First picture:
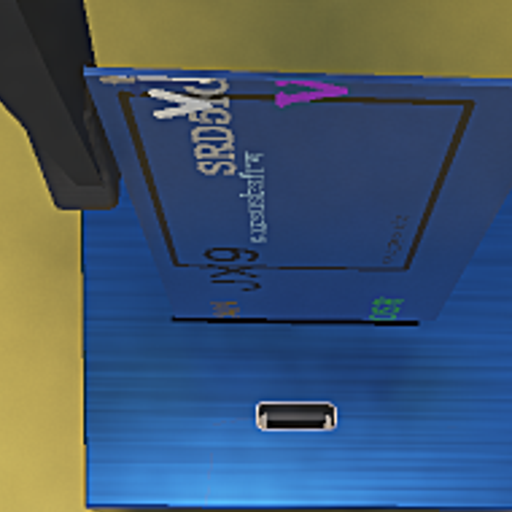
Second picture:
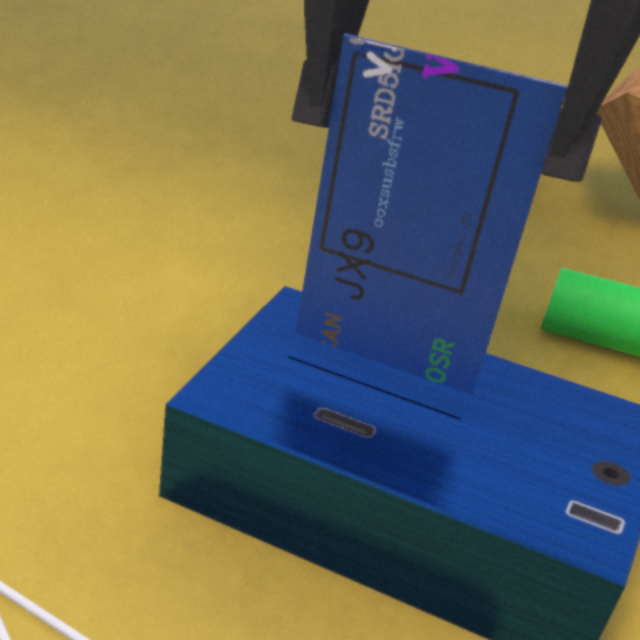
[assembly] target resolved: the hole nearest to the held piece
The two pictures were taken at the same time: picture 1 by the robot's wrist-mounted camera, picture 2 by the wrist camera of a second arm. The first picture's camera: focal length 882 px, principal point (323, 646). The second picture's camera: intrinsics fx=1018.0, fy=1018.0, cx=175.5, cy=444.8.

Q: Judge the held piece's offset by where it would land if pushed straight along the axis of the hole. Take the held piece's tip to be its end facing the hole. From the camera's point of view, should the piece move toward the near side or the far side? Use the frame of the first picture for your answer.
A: Toward the far side.
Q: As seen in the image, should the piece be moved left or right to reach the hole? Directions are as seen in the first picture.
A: Left
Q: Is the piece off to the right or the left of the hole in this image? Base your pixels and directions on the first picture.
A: The right
